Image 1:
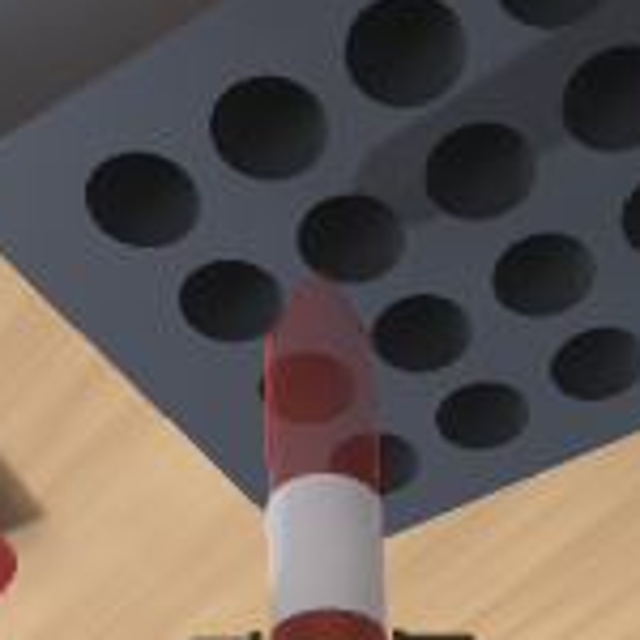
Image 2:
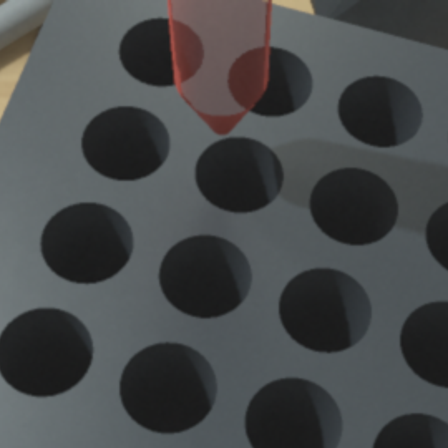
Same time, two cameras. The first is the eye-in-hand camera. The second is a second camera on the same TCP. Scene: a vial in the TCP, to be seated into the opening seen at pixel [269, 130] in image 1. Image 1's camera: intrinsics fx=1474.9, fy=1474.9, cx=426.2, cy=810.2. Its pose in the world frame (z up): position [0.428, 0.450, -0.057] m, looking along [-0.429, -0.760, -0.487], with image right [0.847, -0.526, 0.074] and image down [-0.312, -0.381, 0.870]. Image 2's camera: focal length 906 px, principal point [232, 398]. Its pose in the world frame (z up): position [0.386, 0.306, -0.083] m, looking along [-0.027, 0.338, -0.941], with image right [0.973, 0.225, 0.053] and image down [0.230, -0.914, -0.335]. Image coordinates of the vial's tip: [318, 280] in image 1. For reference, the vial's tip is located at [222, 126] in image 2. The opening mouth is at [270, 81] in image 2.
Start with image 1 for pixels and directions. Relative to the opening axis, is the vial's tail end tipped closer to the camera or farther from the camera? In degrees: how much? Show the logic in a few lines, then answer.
If it were straight, the vial would be seen about 41° from end-on
It's seen about 44° from end-on
Its tail end leans 44 - 41 = 3° farther from the camera, so its tip points closer to the camera
=> farther, 3°
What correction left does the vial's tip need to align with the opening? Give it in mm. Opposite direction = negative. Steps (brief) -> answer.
Tip at [318, 280], opening at [269, 130]
Gap along the axis ≈ 5.6 mm
Pushed straight in, it lands at [315, 240]
Its miss has a component of 41.7 px right
Scale that way ≈ 10.84 px/mm
Offset = 41.7 / 10.84 = 3.8 mm
=> 3.8
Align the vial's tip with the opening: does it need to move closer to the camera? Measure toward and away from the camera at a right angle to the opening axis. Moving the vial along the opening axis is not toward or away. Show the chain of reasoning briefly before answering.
Image 1: tip at [318, 280], opening at [269, 130]
Image 2: tip at [222, 126], opening at [270, 81]
Let g be the gap along the axis, d the offset away from image 1's camera, and s the offset to the right in image 1
s ≈ 3.8 mm
In image 1 it looks 12.9 mm out along the axis: 0.59 g + 0.81 d - 0.02 s = 12.9
In image 2 it looks -5.5 mm out along the axis: 0.63 g - 0.59 d - 0.5 s = -5.5
Solving: g = 5.5 mm, d = 12.0 mm
=> yes
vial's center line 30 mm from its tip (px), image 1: [325, 540]
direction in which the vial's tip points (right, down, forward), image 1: [-0.05, -0.90, 0.44]
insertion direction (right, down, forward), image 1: [-0.07, -0.87, 0.49]
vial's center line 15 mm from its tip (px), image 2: [220, 34]
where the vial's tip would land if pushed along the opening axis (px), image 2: [220, 155]
